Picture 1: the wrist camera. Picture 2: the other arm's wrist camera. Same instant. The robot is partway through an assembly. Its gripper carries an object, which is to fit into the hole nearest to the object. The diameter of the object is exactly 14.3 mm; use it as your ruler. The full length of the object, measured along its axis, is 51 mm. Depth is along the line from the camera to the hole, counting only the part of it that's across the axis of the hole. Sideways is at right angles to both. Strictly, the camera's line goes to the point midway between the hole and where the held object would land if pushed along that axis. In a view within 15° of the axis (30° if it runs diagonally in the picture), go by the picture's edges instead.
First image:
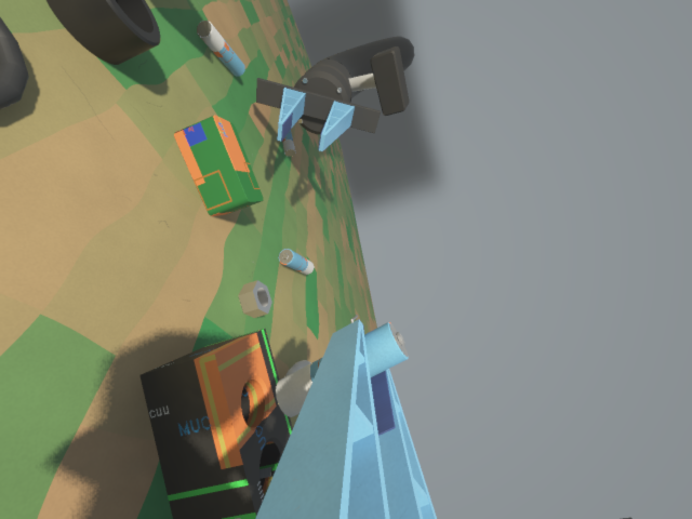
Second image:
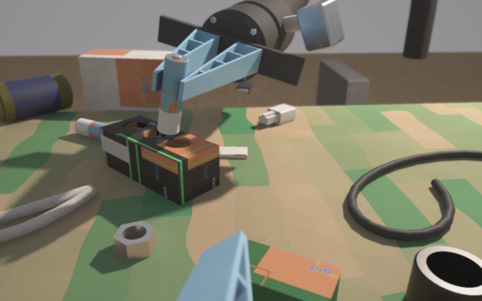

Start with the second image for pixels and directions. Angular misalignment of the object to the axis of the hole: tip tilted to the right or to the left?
Left
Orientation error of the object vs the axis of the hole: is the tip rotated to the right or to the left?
Left
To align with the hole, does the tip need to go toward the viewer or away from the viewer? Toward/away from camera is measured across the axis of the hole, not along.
Away
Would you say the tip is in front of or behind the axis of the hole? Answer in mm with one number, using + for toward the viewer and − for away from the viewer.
0.9
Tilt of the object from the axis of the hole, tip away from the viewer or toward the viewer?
Away
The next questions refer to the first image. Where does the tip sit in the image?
[286, 397]
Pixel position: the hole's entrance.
[256, 401]
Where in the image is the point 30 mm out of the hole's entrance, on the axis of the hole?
[329, 383]
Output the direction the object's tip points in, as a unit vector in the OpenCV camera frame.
[-0.85, 0.50, 0.16]
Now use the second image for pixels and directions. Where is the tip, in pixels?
[168, 129]
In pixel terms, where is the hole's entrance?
[178, 142]
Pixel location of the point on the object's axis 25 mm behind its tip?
[172, 95]
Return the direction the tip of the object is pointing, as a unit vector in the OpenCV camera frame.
[-0.20, 0.84, 0.51]
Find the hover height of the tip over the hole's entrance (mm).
9.6
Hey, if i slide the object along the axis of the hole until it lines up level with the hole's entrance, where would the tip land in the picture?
[169, 143]
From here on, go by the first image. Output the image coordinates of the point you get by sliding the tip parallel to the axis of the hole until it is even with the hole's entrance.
[264, 403]
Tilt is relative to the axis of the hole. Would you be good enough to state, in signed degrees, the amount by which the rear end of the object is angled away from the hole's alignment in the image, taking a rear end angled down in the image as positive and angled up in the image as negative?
-11°
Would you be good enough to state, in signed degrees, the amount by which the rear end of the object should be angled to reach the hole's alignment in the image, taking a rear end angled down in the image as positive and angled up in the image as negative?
+11°
